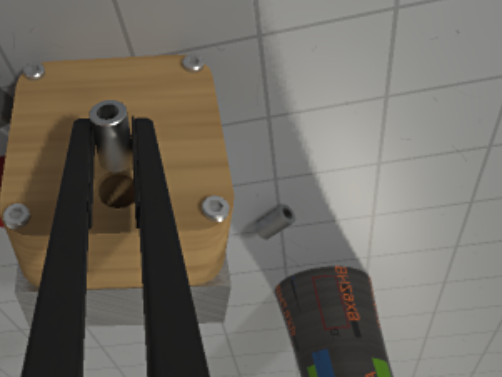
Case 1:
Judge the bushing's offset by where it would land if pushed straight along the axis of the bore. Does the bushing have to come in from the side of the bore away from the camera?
Yes
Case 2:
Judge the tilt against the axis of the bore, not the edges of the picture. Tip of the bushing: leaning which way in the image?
Right
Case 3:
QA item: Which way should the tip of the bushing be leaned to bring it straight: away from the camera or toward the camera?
The tip should be leaned 6° away from the camera.
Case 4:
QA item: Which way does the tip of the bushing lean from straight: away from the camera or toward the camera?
The tip leans 6° toward the camera.
